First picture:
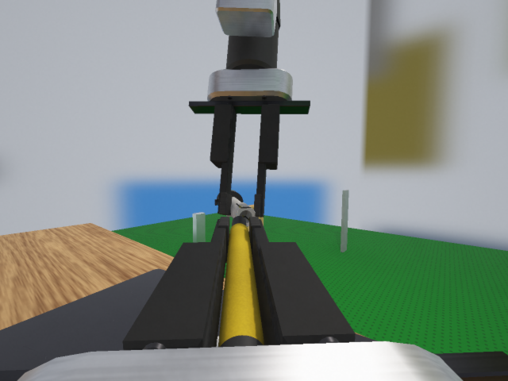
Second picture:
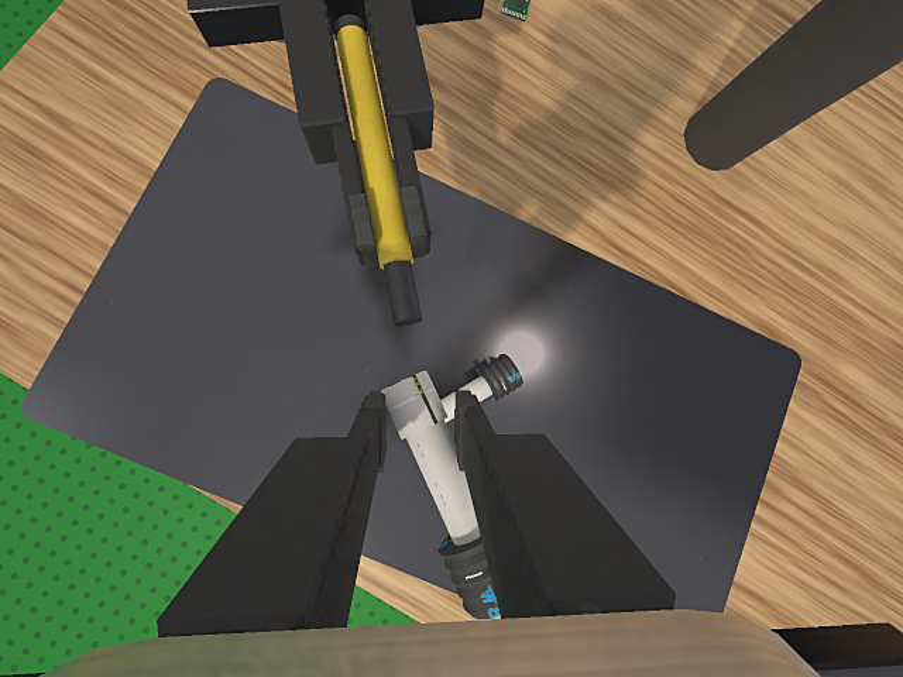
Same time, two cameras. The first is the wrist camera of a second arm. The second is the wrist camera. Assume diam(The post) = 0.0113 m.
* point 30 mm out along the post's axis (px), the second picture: (423, 399)
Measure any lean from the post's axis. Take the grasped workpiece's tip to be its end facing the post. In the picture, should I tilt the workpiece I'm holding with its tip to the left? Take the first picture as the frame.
Yes
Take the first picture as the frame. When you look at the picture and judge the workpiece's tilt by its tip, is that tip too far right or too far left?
The tip is too far right.
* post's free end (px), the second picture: (408, 322)
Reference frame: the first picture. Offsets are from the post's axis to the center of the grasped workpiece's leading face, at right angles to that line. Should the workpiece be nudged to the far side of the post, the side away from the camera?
No
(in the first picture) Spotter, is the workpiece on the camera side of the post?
No
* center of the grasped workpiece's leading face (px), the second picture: (403, 381)
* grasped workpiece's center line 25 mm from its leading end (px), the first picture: (239, 210)
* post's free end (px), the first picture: (239, 222)
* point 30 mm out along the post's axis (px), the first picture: (238, 213)
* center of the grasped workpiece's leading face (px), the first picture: (245, 216)
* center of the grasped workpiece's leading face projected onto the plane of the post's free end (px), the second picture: (392, 325)
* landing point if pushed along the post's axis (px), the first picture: (246, 224)
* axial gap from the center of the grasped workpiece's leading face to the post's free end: 21.9 mm
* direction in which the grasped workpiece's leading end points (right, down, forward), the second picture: [-0.43, -0.90, 0.11]
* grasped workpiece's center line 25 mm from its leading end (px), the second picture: (431, 442)
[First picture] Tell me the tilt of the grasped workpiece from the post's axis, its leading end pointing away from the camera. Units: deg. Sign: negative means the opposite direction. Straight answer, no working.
1.1
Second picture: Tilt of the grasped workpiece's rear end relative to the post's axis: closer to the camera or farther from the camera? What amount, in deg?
0.2° farther
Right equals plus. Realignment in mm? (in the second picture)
6.2 mm
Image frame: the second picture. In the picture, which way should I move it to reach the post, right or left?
right
